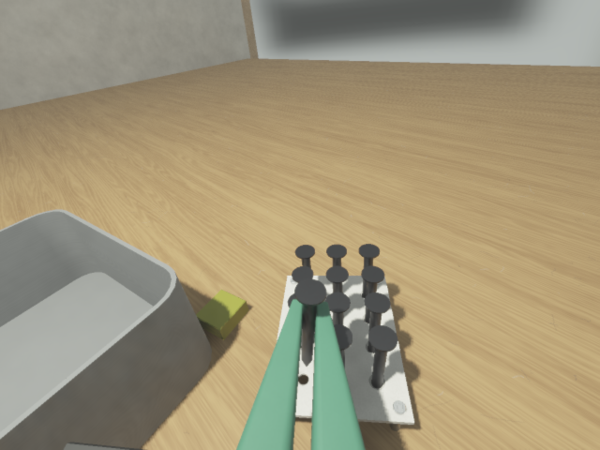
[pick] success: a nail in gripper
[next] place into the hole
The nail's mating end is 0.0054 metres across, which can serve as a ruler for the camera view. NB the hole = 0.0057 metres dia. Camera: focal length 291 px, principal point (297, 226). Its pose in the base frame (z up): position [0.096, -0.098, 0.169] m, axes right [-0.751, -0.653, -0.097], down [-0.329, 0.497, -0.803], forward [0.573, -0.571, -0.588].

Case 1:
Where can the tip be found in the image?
(306, 366)

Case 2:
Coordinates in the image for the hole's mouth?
(303, 378)

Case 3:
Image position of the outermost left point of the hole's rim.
(297, 379)

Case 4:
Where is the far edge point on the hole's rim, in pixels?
(302, 372)

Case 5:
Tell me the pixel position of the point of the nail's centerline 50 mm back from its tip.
(309, 302)

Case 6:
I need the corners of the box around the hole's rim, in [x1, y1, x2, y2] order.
[297, 372, 308, 383]

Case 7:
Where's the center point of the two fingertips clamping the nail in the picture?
(309, 309)

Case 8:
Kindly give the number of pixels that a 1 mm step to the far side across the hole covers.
2.0

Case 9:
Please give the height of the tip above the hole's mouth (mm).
10.5 mm

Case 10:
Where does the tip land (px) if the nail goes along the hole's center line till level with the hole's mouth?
(308, 377)

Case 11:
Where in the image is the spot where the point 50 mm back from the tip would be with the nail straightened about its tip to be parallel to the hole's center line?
(296, 298)

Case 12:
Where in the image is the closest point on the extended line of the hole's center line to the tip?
(301, 367)

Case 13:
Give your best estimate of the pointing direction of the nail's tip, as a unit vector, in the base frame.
[0.11, 0.04, -0.99]

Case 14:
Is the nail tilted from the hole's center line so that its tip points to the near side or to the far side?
Far side

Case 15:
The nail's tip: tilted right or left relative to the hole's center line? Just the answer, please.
Left

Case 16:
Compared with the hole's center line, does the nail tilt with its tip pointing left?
Yes

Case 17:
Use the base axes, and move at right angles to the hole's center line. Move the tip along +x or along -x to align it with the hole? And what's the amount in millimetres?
+x, 1.5 mm

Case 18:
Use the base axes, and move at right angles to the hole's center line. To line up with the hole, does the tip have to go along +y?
Yes

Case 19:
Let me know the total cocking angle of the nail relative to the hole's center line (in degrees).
6°
